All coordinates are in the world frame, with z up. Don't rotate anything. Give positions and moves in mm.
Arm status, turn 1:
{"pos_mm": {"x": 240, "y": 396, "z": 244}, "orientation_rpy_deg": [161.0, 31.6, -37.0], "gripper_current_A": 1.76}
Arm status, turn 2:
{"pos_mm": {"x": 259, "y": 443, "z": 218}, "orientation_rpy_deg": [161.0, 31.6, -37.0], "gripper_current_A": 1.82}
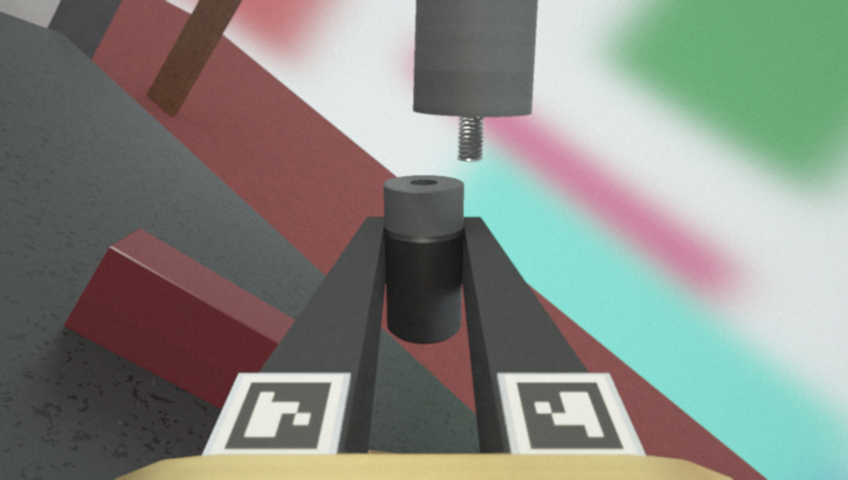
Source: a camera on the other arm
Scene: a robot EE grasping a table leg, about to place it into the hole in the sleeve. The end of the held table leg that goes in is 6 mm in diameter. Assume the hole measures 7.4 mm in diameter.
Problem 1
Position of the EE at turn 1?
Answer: {"x": 240, "y": 396, "z": 244}
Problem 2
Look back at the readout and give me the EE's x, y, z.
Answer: {"x": 259, "y": 443, "z": 218}
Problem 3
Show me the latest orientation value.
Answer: [161.0, 31.6, -37.0]
